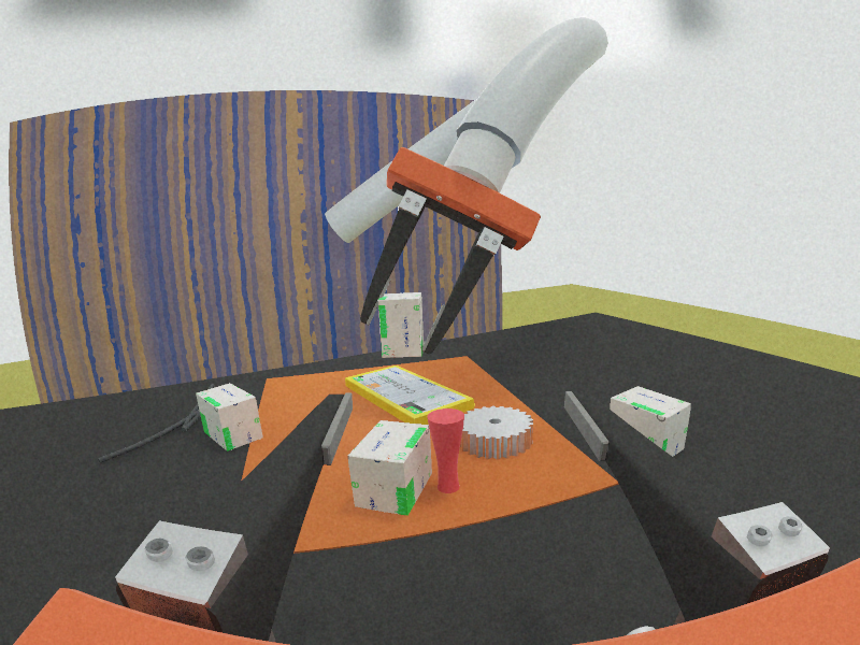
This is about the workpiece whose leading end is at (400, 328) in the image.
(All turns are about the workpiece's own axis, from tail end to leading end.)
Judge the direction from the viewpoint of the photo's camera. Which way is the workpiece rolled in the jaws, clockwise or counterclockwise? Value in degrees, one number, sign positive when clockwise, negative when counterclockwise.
-28

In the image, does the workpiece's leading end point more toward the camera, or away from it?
Toward

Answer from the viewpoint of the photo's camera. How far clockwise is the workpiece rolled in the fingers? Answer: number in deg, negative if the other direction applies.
-28

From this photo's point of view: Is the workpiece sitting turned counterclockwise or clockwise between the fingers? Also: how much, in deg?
Counterclockwise, 28°

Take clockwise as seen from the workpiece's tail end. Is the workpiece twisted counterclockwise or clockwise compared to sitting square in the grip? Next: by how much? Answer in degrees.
Clockwise, 28°
